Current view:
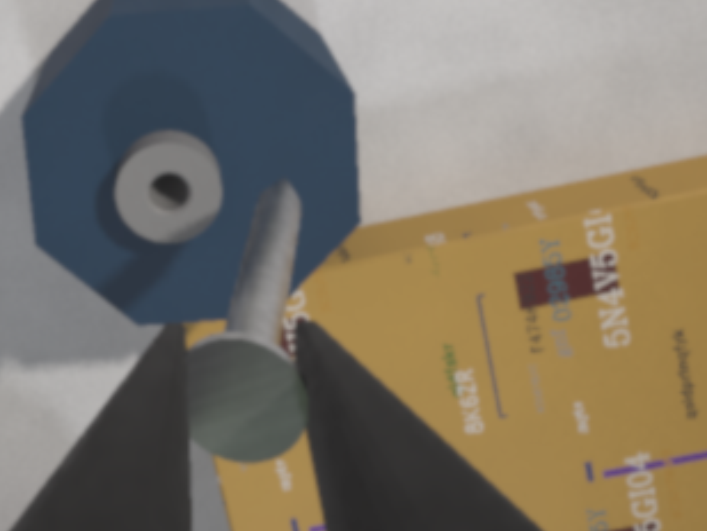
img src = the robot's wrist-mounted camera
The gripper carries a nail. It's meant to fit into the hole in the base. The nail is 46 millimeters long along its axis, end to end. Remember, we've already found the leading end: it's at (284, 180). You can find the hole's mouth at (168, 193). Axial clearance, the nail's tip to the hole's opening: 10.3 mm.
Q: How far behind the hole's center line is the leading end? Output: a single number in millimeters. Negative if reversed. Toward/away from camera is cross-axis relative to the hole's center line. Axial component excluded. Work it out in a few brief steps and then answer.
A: Leading end at (284, 180), hole at (168, 193)
Gap along the axis ≈ 10.3 mm
Pushed straight in, it lands at (276, 150)
Its miss has a component of 29.8 px toward the viewer
Scale that way ≈ 6.65 px/mm
Offset = 29.8 / 6.65 = 4.5 mm
Final answer: -4.5
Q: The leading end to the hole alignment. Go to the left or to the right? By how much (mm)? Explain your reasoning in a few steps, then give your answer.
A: Leading end at (284, 180), hole at (168, 193)
Gap along the axis ≈ 10.3 mm
Pushed straight in, it lands at (276, 150)
Its miss has a component of 112.3 px to the right
Scale that way ≈ 7.05 px/mm
Offset = 112.3 / 7.05 = 15.9 mm
Final answer: left, 15.9 mm
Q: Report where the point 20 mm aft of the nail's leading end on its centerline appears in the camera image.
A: (269, 253)
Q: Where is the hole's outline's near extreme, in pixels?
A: (165, 174)
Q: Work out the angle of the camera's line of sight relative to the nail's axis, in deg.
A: 24°
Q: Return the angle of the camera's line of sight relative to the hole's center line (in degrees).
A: 24°
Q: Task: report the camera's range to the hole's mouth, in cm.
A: 14.5 cm
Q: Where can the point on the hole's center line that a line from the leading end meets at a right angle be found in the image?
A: (168, 226)
